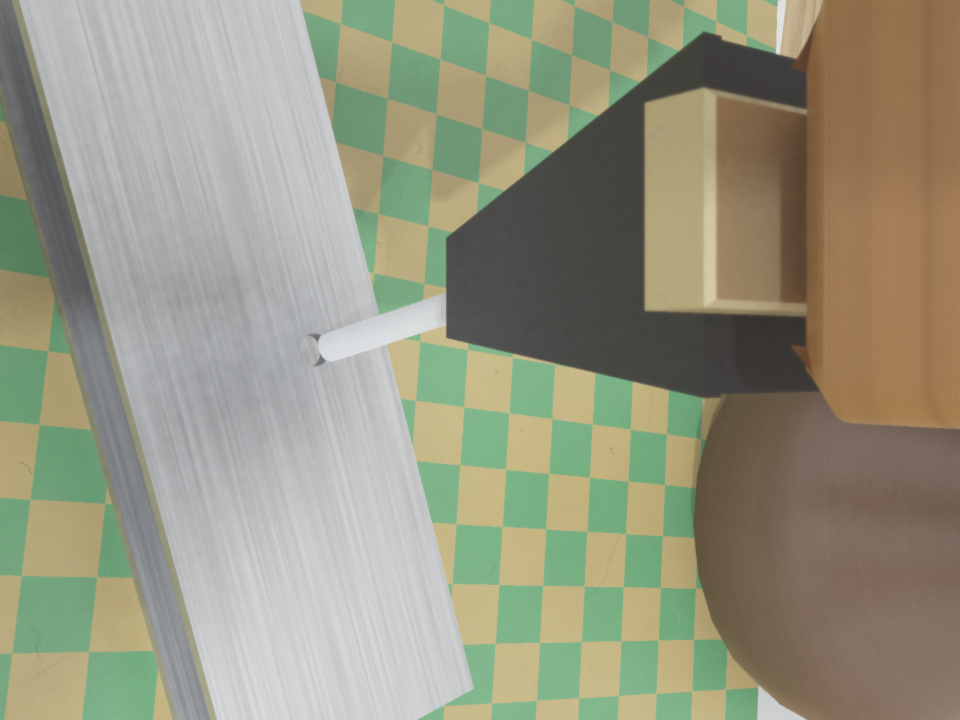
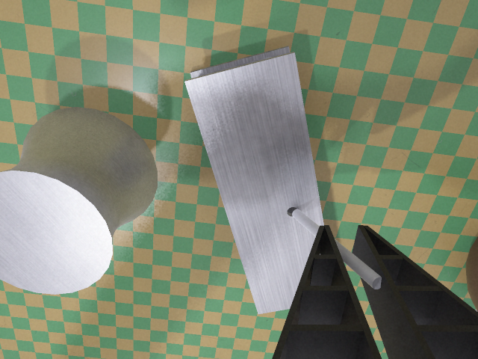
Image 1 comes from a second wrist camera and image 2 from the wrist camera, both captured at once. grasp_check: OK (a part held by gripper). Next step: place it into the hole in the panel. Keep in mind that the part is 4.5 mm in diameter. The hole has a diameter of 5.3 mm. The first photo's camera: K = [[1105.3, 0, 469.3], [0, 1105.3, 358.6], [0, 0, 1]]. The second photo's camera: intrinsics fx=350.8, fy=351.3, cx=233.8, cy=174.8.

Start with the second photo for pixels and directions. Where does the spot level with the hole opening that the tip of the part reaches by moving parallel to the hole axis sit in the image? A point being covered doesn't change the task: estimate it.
(295, 211)
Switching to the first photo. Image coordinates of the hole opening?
(314, 349)
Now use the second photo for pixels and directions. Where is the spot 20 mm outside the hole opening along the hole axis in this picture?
(299, 237)
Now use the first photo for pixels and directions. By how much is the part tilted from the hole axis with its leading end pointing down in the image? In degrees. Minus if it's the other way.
7
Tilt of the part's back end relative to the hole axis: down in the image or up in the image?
up
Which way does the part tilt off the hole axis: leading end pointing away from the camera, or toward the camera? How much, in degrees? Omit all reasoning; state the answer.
toward, 19°
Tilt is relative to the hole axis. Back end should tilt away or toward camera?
toward
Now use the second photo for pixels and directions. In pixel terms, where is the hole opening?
(292, 211)
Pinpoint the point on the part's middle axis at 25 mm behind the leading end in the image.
(324, 237)
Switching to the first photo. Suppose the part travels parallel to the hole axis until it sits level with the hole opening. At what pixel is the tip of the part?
(322, 348)
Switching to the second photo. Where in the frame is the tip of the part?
(296, 213)
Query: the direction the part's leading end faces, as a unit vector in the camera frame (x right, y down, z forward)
[-0.29, -0.28, 0.91]
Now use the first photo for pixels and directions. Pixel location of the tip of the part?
(328, 347)
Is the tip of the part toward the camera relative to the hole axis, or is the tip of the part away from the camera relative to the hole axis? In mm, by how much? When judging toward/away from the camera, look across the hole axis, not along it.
away, 1.6 mm
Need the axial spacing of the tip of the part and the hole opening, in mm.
1.8 mm
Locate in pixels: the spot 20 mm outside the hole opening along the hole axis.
(381, 338)
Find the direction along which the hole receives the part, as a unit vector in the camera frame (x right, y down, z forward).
[-0.59, 0.07, 0.80]
